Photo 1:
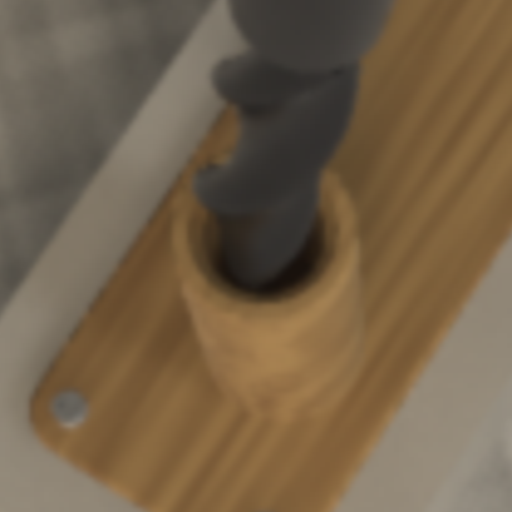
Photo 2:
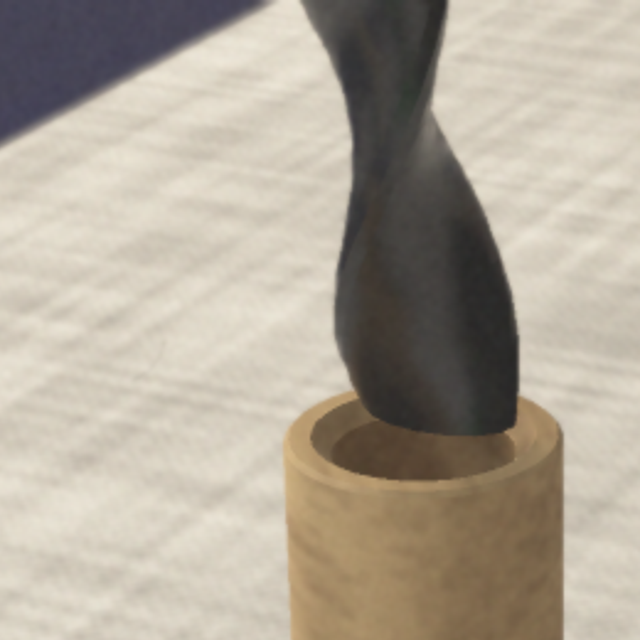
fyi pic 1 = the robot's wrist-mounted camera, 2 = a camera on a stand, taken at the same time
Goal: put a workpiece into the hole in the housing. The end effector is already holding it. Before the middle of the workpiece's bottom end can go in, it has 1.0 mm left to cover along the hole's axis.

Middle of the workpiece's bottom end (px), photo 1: [245, 228]
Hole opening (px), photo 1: [262, 230]
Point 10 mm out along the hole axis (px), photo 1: [256, 199]
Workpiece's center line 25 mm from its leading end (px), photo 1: [264, 157]
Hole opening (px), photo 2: [423, 433]
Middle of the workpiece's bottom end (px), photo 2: [439, 412]
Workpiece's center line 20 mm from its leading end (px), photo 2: [396, 155]
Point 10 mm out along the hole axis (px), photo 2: [420, 302]
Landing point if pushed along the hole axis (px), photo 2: [439, 425]
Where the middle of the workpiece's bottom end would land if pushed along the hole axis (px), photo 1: [246, 231]
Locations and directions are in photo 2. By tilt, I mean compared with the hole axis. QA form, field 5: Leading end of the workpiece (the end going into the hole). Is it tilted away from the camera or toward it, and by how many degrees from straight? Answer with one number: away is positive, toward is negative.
4°
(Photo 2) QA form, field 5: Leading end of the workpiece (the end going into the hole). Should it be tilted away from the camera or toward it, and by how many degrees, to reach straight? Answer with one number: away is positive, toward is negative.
-4°
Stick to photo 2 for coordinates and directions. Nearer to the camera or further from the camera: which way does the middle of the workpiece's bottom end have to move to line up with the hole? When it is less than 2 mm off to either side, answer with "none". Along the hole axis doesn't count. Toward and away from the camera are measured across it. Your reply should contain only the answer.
none
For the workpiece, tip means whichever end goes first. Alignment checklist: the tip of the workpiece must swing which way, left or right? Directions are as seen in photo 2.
left
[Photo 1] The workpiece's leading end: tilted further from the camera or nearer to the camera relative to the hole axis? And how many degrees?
4 degrees further
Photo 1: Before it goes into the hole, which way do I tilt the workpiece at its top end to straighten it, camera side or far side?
Far side
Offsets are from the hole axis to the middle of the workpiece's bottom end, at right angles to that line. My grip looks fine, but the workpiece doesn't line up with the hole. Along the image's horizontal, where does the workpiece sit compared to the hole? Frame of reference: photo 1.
To the left of it.
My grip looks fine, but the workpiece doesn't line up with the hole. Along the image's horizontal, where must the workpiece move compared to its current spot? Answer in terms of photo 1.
To the right of it.
